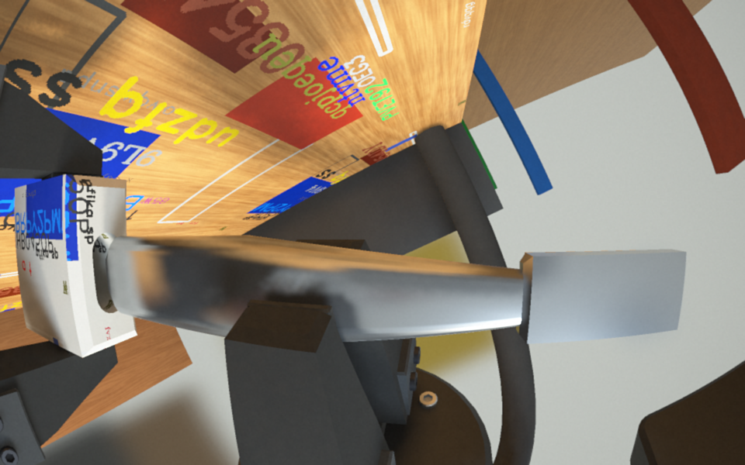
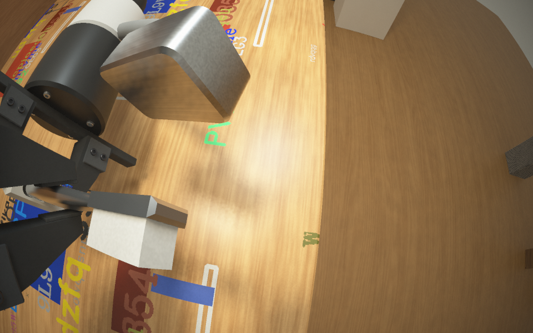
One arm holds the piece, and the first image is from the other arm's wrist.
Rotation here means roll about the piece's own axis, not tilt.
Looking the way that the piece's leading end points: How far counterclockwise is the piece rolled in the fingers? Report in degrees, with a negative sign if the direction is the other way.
-25.4
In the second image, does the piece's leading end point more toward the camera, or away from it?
away
